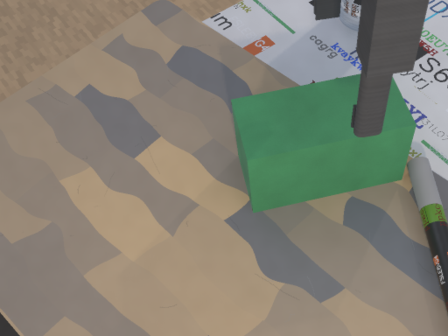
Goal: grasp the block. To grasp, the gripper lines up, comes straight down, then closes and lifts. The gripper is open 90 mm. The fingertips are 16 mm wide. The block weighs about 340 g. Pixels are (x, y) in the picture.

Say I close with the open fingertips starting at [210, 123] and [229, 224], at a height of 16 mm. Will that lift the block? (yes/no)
no
